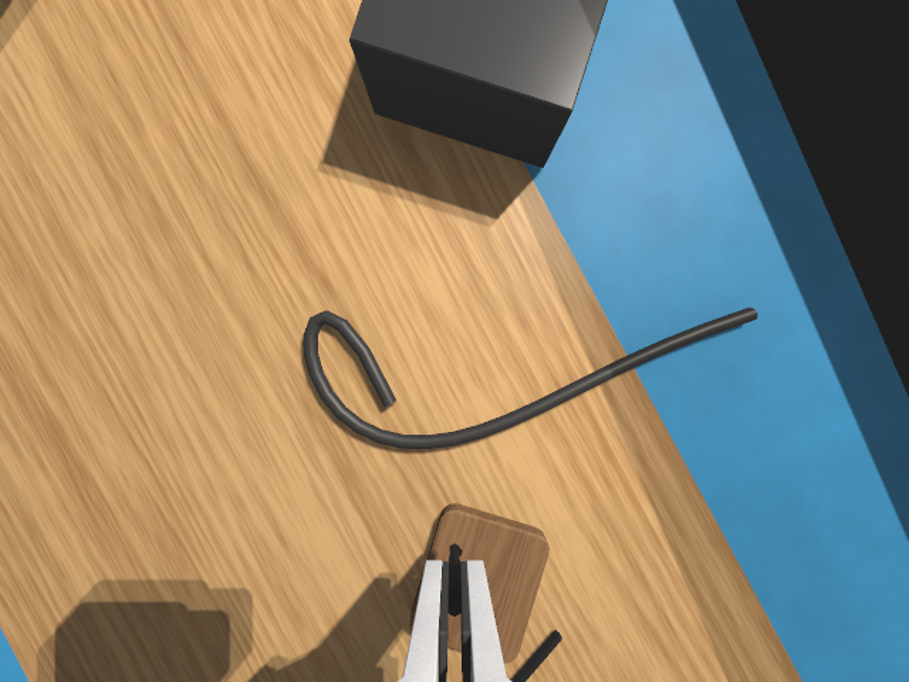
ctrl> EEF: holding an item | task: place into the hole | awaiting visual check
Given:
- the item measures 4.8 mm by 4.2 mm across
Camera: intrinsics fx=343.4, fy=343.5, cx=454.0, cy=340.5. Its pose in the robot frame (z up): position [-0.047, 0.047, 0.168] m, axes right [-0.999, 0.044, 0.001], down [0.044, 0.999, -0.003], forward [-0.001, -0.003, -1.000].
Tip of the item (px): (454,548)
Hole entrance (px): (456,552)
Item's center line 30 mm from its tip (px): (454,603)
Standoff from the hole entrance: 16.8 mm
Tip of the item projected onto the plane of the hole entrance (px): (454,526)
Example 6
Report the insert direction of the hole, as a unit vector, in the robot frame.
[0.00, 0.00, -1.00]
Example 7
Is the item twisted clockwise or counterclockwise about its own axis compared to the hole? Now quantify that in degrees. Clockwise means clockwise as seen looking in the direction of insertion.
Can't tell exactly from this view: somewhere between 5° counterclockwise and 38° counterclockwise. A closer look or another angle would help.
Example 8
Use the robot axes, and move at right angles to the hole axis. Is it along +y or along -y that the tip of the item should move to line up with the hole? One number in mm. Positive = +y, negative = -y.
11.9
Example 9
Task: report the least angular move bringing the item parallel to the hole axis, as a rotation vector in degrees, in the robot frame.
[0, 0, 0]
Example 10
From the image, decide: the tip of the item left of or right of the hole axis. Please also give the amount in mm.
Left, 0.9 mm
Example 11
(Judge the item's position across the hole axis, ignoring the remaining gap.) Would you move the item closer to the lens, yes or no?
No
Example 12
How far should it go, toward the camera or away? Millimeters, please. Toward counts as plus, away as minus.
-11.9 mm
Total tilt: 0°
